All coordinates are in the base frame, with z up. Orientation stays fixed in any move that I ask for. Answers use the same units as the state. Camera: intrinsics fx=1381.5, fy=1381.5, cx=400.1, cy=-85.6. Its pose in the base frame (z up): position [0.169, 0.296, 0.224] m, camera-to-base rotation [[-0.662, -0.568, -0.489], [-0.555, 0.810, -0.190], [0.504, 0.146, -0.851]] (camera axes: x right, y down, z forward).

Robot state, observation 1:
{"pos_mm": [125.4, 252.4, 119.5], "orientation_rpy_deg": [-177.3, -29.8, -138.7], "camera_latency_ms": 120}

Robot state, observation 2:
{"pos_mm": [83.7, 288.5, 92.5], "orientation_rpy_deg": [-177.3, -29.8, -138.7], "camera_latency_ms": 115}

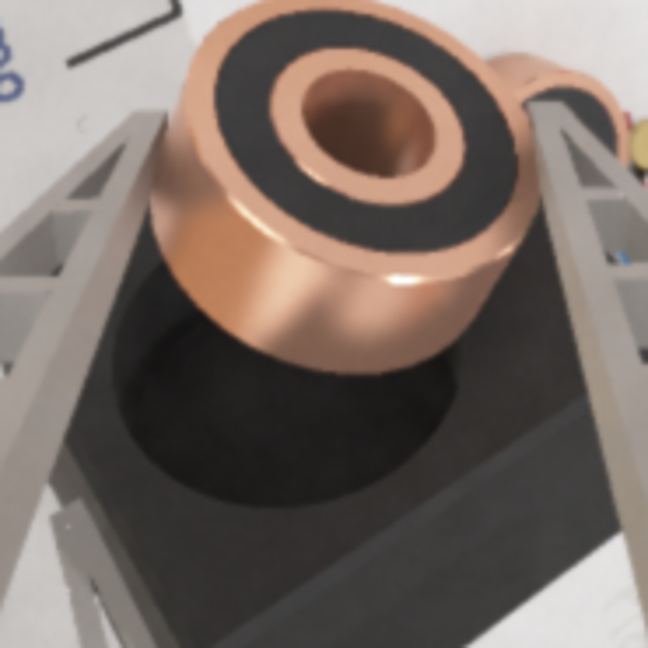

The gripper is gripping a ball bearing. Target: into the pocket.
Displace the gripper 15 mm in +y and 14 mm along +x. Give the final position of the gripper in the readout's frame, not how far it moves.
[97.7, 303.5, 92.5]

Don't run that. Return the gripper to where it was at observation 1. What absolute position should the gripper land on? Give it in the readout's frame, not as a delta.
[125.4, 252.4, 119.5]

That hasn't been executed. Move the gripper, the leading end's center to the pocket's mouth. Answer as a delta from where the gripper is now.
[-6.4, 13.6, -1.6]
